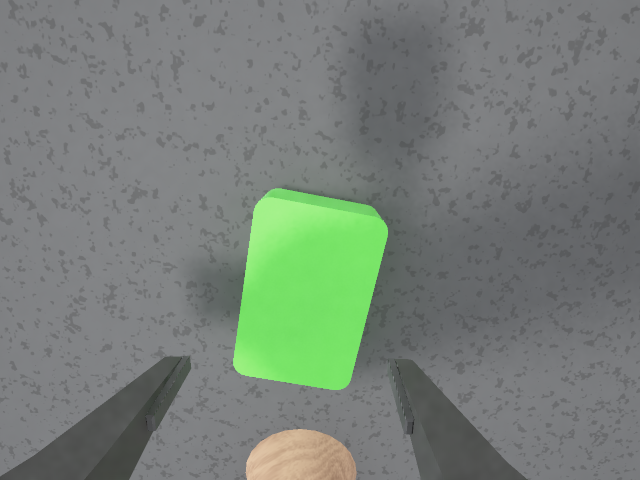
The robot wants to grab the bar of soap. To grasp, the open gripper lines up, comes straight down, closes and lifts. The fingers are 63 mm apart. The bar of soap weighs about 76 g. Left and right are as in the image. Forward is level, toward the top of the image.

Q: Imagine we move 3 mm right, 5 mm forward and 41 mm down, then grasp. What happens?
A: It's held firmly, and lifts cleanly.

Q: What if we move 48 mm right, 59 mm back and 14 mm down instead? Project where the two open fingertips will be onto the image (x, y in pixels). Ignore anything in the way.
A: (335, 465) and (489, 467)

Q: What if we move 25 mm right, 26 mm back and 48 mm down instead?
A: (285, 346) and (418, 348)

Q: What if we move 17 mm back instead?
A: (196, 404) and (384, 406)
